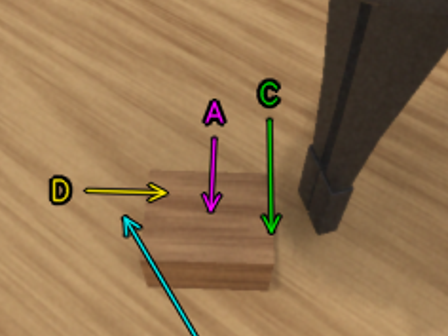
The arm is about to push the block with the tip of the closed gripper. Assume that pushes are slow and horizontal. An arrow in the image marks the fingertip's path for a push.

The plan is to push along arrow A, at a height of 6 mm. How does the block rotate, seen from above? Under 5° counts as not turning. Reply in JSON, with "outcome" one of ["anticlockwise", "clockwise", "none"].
{"outcome": "none"}
